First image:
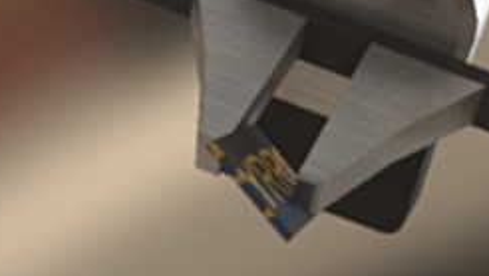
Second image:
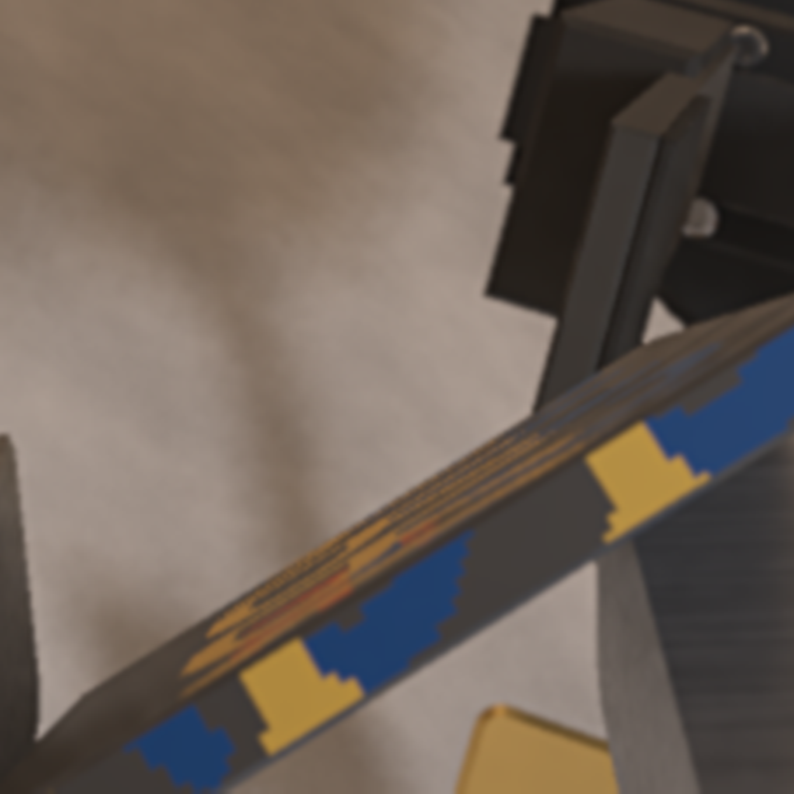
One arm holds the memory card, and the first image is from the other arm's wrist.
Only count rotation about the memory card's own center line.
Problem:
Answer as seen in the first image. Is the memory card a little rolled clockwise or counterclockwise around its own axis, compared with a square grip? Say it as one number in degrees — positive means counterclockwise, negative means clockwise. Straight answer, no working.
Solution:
-29

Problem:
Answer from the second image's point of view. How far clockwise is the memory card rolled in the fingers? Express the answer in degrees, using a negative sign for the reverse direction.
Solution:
-29
